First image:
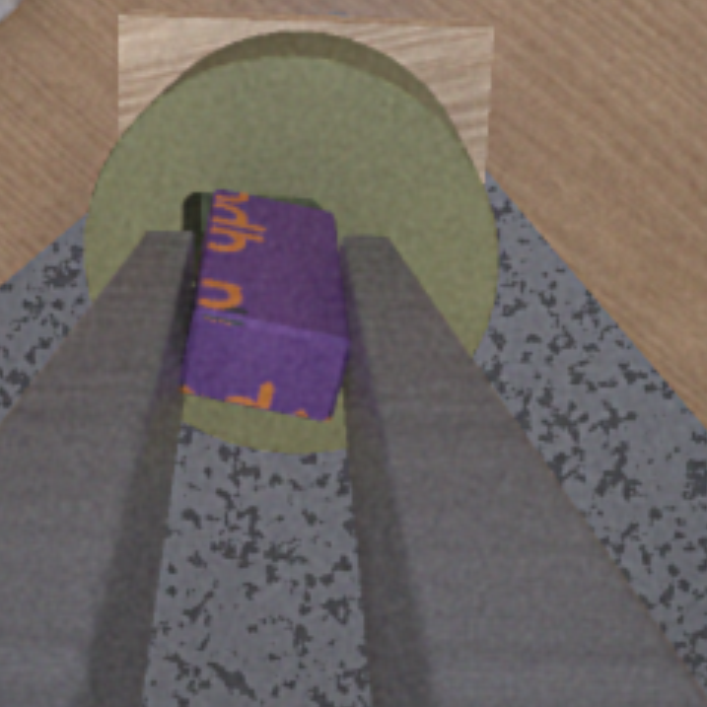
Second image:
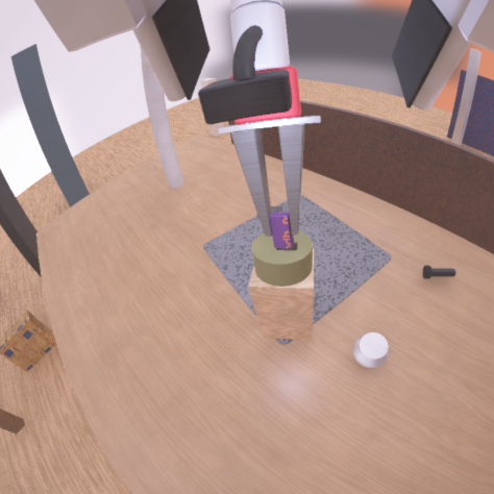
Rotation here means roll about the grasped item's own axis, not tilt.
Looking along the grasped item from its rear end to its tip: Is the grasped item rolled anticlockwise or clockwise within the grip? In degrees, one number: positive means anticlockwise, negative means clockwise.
-11
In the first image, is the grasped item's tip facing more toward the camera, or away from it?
away
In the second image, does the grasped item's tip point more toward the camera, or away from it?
away
